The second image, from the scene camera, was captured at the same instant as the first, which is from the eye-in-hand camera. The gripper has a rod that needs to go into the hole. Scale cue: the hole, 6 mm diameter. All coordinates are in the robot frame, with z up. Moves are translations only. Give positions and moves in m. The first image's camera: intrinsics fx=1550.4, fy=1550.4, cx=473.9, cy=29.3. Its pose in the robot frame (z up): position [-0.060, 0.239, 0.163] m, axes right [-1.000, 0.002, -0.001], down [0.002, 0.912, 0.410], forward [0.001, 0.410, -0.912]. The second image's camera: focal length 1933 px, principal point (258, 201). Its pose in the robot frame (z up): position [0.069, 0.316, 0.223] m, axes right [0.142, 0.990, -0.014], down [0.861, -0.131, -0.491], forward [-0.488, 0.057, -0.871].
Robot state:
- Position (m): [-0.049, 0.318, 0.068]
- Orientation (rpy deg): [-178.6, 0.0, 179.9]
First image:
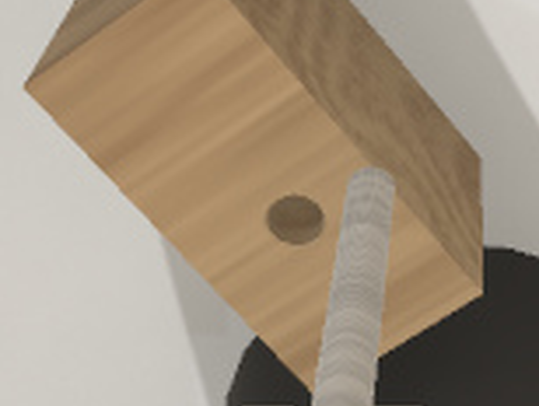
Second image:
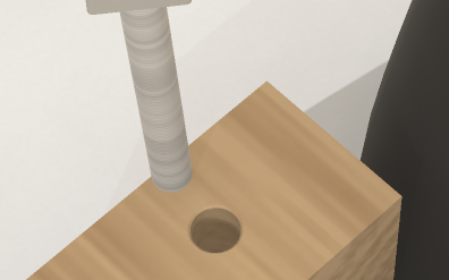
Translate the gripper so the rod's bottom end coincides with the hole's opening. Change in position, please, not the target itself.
[0.008, 0.004, 0.000]

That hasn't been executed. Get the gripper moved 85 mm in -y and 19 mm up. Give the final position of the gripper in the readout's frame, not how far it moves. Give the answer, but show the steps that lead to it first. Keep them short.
Now at [-0.049, 0.318, 0.068]
Move by [0.000, -0.085, 0.019]
x: -0.049 + 0.000 = -0.049
y: 0.318 - 0.085 = 0.233
z: 0.068 + 0.019 = 0.087
=> [-0.049, 0.233, 0.087]
